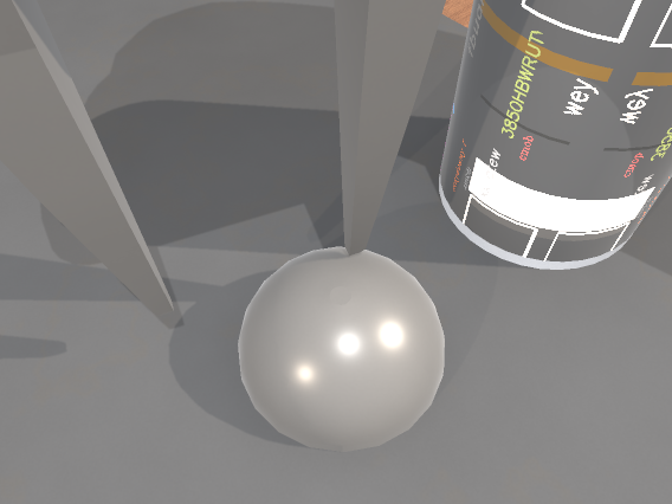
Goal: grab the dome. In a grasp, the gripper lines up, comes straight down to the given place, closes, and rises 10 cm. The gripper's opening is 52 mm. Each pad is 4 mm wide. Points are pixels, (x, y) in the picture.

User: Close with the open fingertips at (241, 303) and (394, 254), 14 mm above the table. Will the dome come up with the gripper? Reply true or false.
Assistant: false
